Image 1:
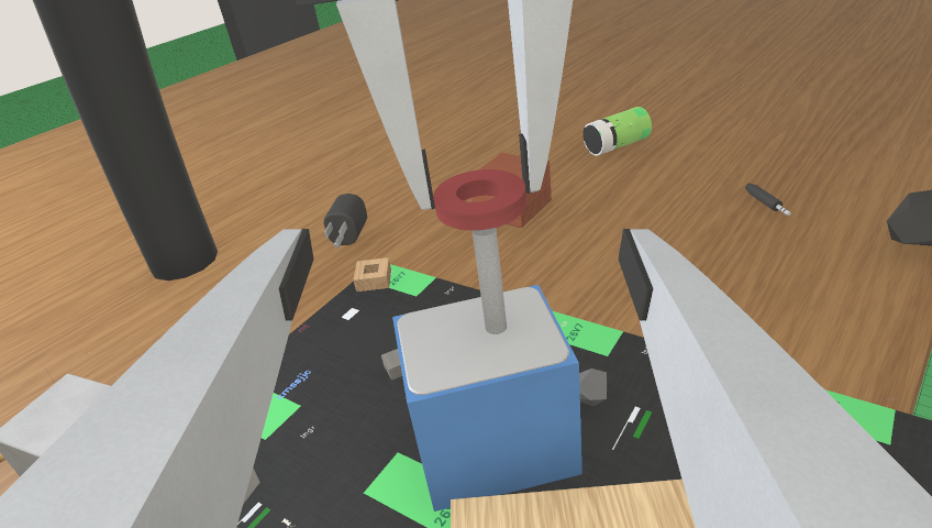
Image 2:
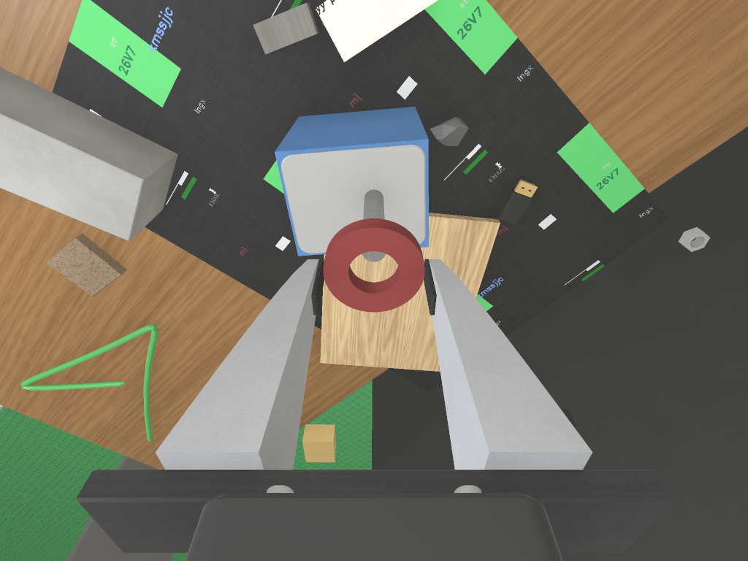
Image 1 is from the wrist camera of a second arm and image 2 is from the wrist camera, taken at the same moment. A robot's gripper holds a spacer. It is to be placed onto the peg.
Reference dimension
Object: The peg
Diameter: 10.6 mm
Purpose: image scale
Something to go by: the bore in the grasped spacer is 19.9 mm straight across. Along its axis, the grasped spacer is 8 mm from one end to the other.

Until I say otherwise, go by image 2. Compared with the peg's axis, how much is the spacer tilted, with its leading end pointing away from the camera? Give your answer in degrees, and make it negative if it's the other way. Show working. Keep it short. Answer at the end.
Leading end at [374, 262]
10 mm back along its center line: [373, 276]
If it were straight, that would be at [374, 276]
The difference has a component of 0.1 px further from the camera
At about 2.15 px/mm, that's 0.1 / 2.15 = 0.0 mm
Its rear end leans asin(0.0 / 10) = 0° that way
Answer: 0
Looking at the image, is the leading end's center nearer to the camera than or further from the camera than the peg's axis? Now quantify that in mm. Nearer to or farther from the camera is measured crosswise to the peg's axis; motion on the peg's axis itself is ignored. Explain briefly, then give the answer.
Image 2: leading end at [374, 262], peg at [373, 251]
Image 1: leading end at [481, 206], peg at [484, 229]
Let g be the gap along the axis, d the offset away from image 2's camera, and s the offset to the right in image 2
s ≈ 0.0 mm
In image 2 it looks 4.4 mm out along the axis: 0.51 g + 0.86 d = 4.4
In image 1 it looks 10.0 mm out along the axis: 0.86 g - 0.52 d + 0.04 s = 10.0
Solving: g = 10.8 mm, d = -1.3 mm
Answer: Nearer, 1.3 mm
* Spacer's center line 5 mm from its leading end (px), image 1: [479, 196]
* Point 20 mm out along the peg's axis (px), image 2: [373, 277]
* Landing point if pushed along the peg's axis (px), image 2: [374, 248]
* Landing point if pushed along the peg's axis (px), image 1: [483, 227]
